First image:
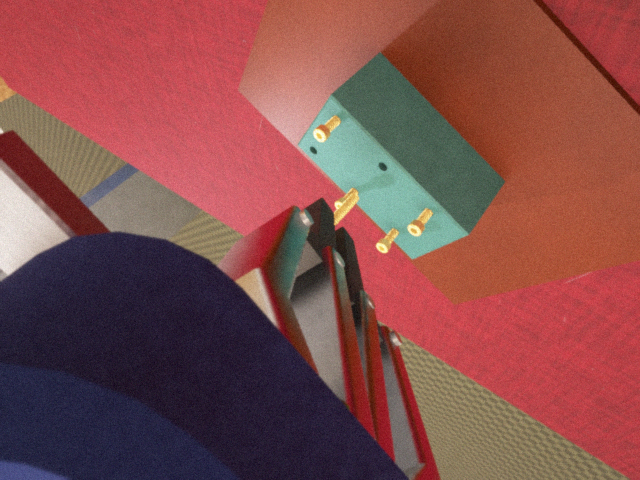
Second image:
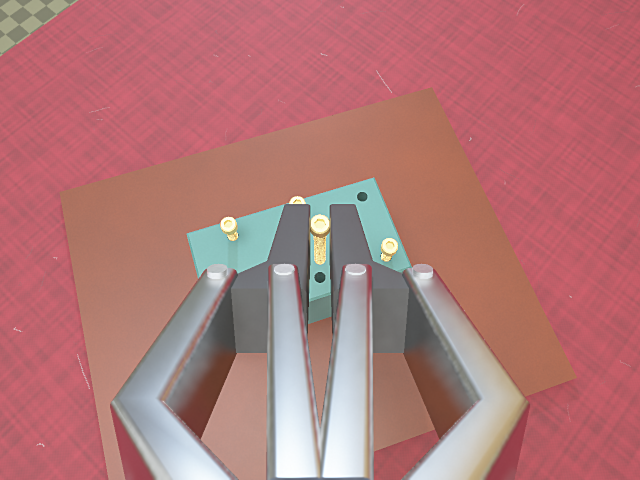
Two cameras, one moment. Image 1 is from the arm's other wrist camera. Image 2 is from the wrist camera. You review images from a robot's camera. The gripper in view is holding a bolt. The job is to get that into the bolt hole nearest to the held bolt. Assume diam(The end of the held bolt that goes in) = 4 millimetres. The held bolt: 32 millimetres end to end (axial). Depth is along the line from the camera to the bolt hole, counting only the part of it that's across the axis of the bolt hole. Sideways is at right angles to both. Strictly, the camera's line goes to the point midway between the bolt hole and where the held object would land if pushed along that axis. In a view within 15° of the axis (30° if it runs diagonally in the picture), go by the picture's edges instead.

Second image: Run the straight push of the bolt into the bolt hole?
Yes. It's lined up and straight, so slide it straight in.
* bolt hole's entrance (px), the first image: (382, 166)
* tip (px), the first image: (355, 196)
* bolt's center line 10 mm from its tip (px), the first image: (340, 212)
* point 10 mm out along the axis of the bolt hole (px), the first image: (369, 180)
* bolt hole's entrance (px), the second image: (320, 277)
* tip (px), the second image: (319, 259)
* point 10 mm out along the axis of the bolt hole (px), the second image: (320, 269)
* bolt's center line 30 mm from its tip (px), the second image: (319, 226)
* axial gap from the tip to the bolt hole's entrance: 20.6 mm
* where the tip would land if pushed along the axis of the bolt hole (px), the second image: (319, 277)
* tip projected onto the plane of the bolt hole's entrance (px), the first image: (382, 166)
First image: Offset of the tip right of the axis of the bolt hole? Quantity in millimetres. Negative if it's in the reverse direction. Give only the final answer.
0.0
